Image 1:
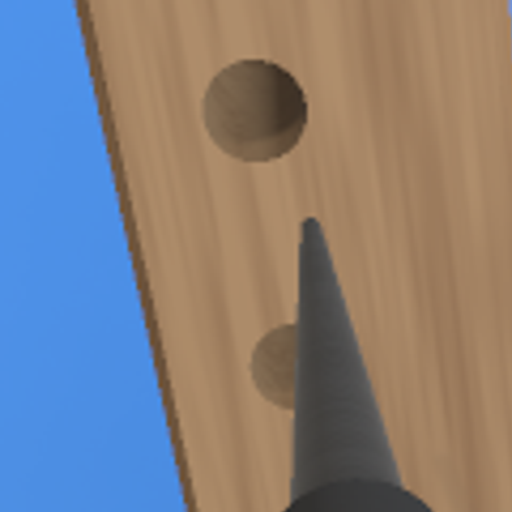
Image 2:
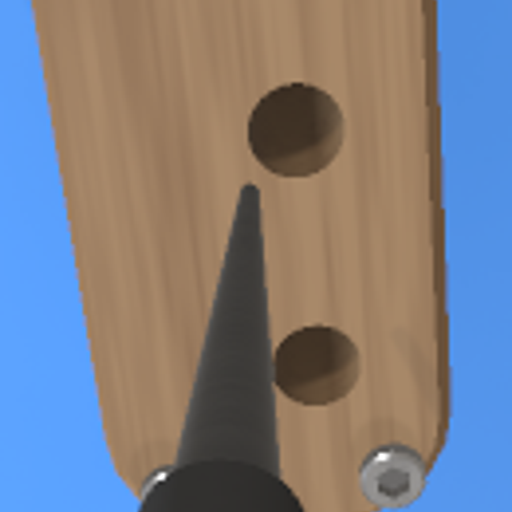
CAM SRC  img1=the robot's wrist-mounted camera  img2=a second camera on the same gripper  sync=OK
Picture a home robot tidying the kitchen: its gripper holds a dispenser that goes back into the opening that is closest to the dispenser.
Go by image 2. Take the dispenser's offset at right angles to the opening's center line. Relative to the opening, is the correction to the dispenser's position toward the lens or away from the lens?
Away from the lens

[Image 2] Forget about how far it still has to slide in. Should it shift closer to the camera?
No

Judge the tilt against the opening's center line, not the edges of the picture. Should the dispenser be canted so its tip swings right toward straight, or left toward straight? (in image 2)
Left

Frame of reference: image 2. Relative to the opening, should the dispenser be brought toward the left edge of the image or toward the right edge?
It should be brought toward the right edge.
